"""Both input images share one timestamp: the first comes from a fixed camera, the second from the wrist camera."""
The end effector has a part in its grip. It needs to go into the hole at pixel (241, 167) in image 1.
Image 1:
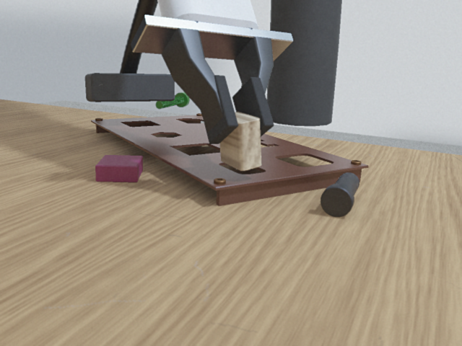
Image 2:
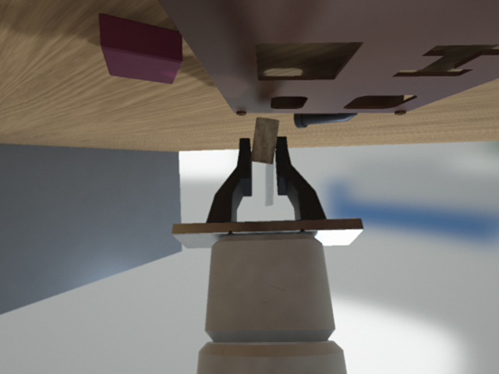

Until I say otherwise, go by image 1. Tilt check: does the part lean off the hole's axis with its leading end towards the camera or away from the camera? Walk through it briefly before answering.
If it were straight, the part would be seen about 76° from end-on
It's seen about 71° from end-on
Its tail end leans 76 - 71 = 5° towards the camera, so its leading end points away from the camera
=> away

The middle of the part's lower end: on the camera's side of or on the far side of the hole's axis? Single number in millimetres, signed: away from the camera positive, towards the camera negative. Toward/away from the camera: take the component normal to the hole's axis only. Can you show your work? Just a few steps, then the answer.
Image 1: leading end at (240, 163), hole at (241, 167)
Image 2: leading end at (267, 121), hole at (287, 103)
Let g be the gap along the axis, d the offset away from image 1's camera, and s the offset to the right in image 1
s ≈ -0.7 mm
In image 1 it looks 2.2 mm out along the axis: 0.97 g + 0.26 d = 2.2
In image 2 it looks -12.1 mm across the axis (right is positive): 0.63 d + 0.78 s = -12.1
Solving: g = 7.2 mm, d = -18.3 mm
=> -18.3

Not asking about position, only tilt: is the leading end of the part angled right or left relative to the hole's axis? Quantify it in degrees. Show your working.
Leading end at (240, 163)
20 mm back along its center line: (238, 127)
If it were straight, that would be at (242, 126)
The difference has a component of 3.9 px left
At about 1.9 px/mm, that's 3.9 / 1.9 = 2.1 mm
Its tail end leans asin(2.1 / 20) = 6° that way, so its leading end points right
=> right, 6 deg
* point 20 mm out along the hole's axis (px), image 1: (243, 133)
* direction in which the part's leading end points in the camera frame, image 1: [0.06, 0.93, 0.35]
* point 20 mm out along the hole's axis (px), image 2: (287, 140)
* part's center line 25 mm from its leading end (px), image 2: (261, 161)
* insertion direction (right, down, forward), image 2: [0.01, -0.99, -0.11]
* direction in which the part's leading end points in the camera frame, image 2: [0.14, -0.98, -0.13]
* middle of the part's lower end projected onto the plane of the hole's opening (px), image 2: (267, 109)
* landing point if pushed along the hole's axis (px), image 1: (240, 175)
